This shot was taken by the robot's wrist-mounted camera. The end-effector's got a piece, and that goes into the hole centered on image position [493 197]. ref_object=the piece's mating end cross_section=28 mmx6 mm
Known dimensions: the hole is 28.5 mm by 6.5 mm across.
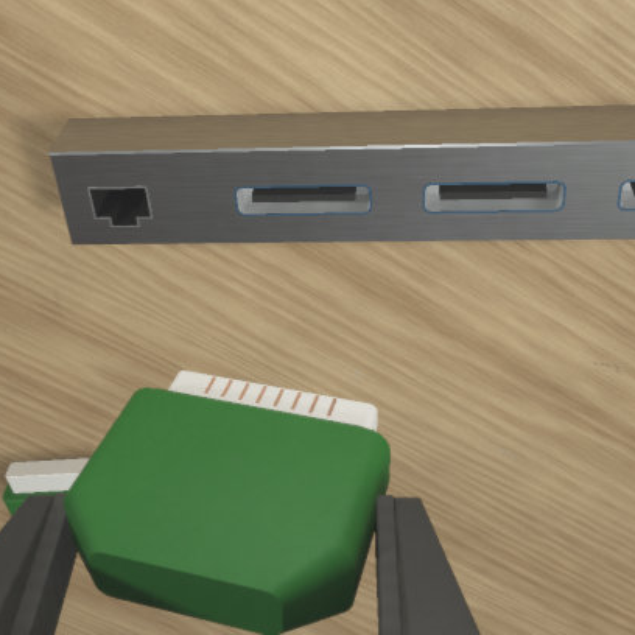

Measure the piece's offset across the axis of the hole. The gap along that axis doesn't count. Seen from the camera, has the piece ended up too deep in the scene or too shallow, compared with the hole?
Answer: Too shallow
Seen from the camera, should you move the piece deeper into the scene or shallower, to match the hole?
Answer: Deeper
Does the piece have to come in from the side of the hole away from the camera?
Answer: No
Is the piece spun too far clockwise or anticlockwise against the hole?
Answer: clockwise
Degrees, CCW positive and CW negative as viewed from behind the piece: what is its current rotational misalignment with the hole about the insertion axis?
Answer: -2°
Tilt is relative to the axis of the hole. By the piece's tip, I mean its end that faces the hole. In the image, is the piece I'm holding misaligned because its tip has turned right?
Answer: Yes
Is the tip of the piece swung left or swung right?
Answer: It's swung right.
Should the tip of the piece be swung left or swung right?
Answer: It should be swung left.
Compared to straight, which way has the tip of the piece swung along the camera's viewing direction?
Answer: Away from the camera
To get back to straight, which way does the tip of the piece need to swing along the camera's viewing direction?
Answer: Toward the camera
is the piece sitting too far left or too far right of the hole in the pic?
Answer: too far left
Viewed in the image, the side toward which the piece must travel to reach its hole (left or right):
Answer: Right
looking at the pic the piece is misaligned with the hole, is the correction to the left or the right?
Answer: to the right
